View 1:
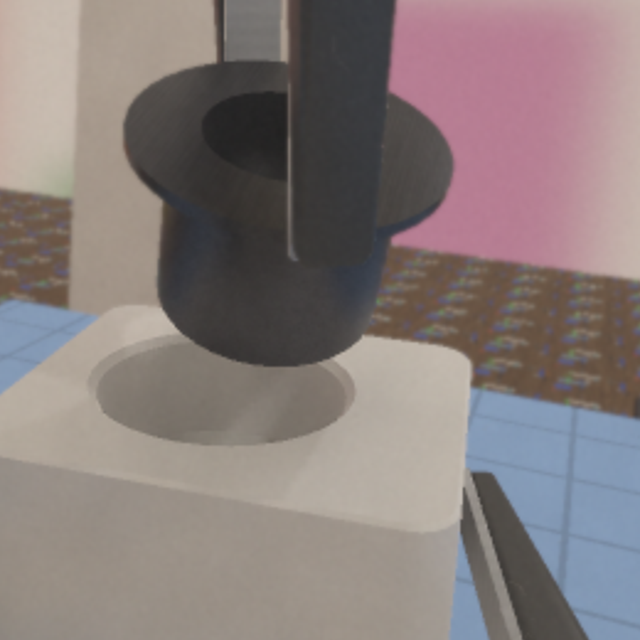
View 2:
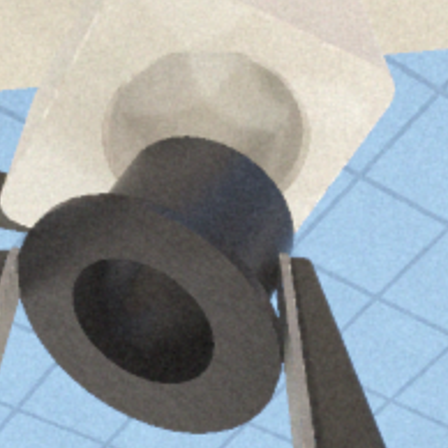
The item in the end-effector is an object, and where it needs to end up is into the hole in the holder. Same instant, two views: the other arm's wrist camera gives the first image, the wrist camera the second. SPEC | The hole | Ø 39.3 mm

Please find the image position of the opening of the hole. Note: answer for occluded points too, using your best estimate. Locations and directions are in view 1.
(222, 380)

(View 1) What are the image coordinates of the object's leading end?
(266, 288)

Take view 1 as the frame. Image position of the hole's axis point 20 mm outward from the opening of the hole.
(228, 258)

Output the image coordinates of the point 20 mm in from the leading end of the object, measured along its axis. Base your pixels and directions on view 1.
(282, 181)

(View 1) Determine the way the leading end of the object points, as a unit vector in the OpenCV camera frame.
[-0.12, 0.84, 0.53]

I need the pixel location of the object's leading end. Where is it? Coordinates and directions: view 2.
(206, 214)

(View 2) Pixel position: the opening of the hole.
(205, 139)

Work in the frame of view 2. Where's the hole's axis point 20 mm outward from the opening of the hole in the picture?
(206, 205)

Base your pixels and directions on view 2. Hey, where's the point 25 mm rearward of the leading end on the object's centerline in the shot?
(149, 308)

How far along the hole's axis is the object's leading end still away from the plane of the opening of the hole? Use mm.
15.1 mm

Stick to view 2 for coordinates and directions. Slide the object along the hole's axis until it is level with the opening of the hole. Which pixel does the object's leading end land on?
(206, 164)

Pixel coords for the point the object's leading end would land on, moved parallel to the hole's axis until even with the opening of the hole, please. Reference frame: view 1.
(261, 378)

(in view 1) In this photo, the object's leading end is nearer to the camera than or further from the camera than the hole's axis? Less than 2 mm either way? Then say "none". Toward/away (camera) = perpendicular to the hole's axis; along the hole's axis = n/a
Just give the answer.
none

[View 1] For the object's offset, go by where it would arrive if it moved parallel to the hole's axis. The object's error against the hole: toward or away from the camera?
Away

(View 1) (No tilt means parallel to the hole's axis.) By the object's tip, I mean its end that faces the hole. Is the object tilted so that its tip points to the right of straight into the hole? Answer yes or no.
no

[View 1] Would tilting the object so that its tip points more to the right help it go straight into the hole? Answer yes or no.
yes

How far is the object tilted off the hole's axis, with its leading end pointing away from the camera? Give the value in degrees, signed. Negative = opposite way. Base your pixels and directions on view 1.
21.3

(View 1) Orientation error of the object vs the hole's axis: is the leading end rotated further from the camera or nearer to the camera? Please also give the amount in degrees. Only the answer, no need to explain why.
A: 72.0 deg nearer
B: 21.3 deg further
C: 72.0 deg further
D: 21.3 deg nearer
B

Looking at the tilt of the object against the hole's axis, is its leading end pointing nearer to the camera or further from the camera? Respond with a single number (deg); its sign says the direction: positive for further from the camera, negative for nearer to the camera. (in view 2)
0.9
